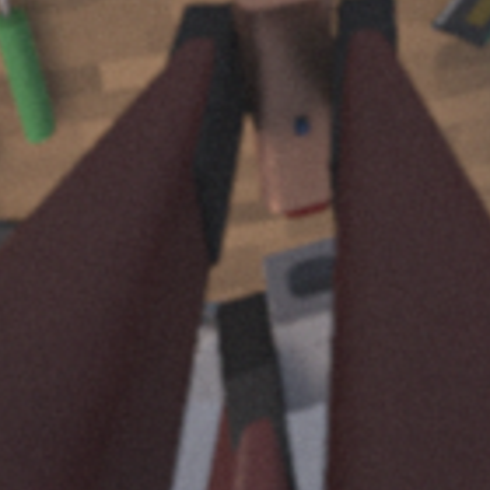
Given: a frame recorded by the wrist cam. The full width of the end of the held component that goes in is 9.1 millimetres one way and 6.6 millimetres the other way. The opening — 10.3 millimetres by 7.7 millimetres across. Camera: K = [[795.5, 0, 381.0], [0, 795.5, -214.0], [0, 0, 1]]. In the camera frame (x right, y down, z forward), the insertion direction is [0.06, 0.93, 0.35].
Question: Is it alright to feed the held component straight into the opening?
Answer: Yes. It's lined up and straight, so guide it straight in.
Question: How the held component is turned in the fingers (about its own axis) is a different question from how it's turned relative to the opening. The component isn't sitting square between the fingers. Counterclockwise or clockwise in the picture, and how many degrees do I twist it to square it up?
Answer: Clockwise, 15°
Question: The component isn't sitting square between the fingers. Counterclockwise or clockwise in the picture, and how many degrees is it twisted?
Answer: Counterclockwise, 15°
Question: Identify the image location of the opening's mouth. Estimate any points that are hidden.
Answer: [313, 276]
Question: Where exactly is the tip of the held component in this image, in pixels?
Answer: [306, 201]
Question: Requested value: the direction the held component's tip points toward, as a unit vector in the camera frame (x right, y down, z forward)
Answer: [0.05, 0.93, 0.35]
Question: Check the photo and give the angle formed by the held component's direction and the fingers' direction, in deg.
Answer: 92 degrees
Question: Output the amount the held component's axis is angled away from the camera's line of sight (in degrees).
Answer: 43 degrees
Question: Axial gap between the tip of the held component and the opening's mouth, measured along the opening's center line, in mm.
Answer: 18.1 mm
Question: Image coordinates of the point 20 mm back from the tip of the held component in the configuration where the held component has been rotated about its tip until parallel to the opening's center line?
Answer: [295, 114]
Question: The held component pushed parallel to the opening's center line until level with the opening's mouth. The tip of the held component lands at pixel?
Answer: [315, 273]
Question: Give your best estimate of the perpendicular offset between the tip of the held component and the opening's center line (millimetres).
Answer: 0.6 mm
